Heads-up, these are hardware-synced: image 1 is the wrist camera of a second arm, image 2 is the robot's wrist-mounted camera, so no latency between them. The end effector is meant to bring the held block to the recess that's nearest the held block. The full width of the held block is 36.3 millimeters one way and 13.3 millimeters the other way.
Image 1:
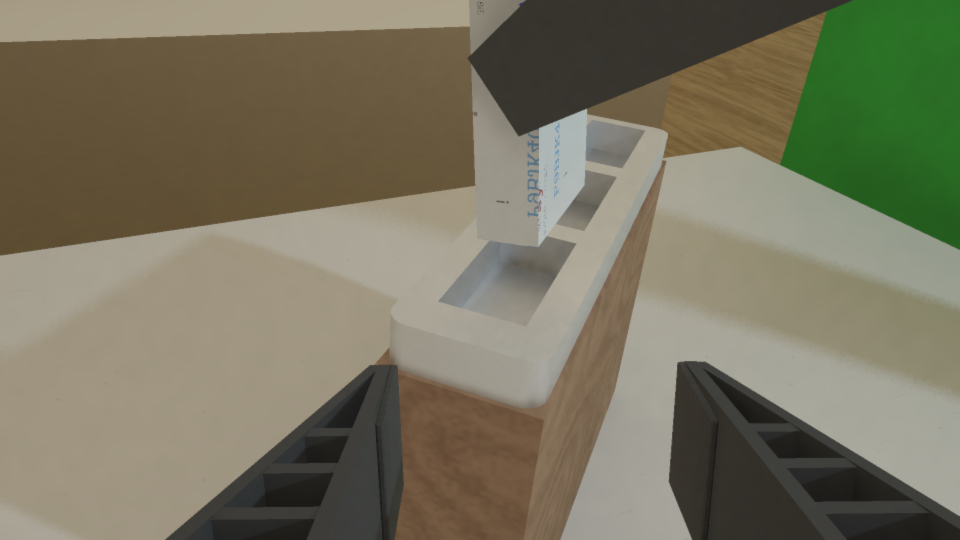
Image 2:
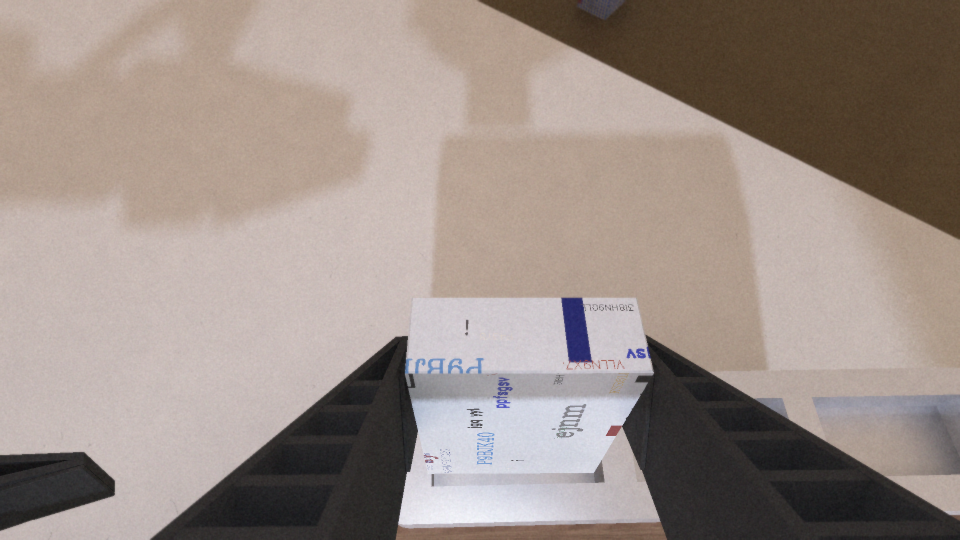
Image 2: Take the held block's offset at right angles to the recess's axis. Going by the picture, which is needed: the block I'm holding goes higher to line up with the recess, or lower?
higher
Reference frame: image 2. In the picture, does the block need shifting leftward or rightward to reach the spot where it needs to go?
It needs shifting rightward.
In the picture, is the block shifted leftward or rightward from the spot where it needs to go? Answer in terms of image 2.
It's shifted leftward.
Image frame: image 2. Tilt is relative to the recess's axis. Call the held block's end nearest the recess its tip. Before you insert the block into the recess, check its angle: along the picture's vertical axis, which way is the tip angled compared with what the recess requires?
Down
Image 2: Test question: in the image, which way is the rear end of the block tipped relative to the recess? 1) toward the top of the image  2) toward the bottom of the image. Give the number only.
1
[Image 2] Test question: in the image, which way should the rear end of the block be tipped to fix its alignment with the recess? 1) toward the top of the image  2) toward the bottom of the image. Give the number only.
2
